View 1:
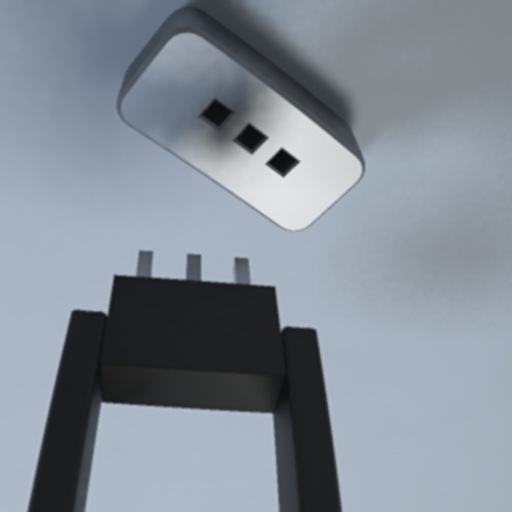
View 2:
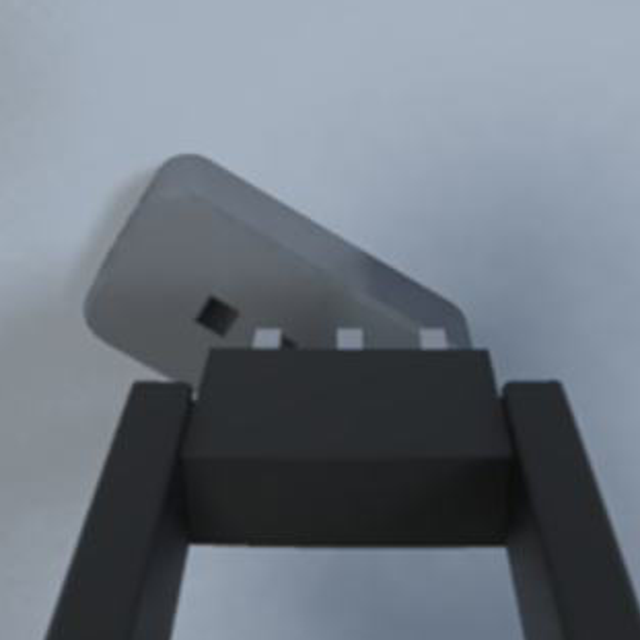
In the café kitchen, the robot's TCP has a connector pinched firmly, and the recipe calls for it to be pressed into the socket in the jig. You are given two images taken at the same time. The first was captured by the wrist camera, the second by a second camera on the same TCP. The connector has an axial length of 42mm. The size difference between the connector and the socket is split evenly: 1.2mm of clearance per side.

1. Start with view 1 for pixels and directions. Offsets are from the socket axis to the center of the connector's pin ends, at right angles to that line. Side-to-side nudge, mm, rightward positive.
16 mm
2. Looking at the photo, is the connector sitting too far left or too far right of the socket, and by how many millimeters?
Too far left, 16 mm
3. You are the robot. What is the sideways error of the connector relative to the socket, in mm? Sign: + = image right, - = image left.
-16 mm
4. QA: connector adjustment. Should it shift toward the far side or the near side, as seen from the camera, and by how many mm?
Near side, 17 mm
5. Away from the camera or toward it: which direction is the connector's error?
Away from the camera.
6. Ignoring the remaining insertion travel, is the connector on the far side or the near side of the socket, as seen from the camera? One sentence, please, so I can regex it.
It is on the far side.
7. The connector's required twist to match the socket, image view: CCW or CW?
CW
